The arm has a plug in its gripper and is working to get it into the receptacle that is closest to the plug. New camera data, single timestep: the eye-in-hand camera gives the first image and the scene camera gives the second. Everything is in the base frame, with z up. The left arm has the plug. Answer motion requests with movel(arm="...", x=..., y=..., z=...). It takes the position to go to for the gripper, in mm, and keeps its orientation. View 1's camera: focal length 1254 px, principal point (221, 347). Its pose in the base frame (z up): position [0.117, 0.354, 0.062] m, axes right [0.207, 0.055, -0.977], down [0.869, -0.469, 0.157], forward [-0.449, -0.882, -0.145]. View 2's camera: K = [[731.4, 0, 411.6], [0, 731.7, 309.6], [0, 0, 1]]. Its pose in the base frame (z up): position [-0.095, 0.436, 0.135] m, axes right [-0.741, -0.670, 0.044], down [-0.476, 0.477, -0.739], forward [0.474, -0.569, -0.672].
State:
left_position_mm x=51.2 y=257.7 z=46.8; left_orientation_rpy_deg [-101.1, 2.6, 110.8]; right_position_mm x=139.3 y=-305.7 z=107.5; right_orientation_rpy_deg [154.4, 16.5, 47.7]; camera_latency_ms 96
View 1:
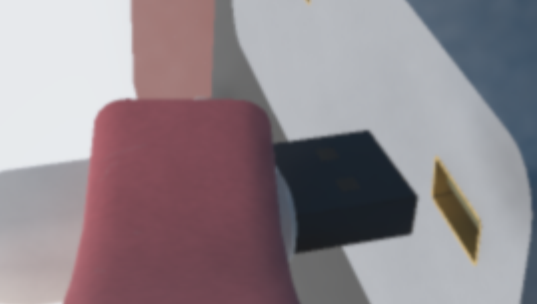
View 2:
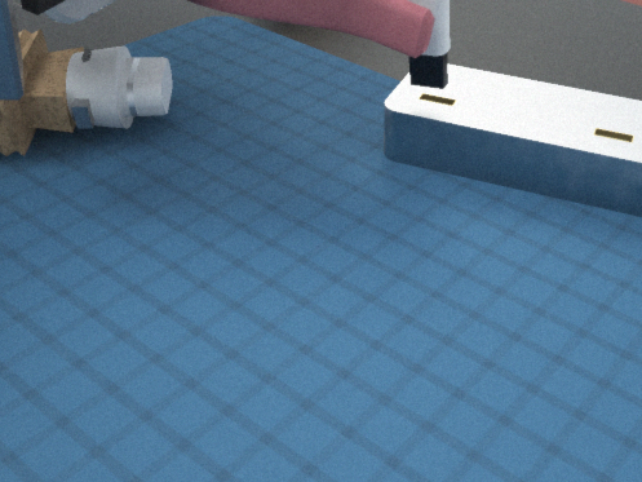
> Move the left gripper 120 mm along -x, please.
movel(arm="left", x=-68.8, y=257.7, z=46.8)
